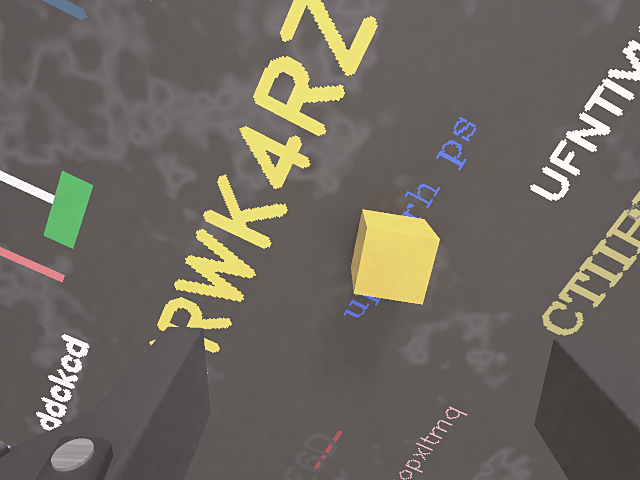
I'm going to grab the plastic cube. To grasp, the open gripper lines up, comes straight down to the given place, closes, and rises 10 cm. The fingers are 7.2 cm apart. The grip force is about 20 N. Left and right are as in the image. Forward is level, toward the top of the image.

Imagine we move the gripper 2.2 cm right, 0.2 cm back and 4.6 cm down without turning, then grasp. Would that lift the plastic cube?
No.

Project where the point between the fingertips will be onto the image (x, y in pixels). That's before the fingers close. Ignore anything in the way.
(429, 293)

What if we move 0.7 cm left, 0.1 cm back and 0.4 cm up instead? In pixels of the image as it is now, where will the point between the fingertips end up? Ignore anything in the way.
(341, 396)
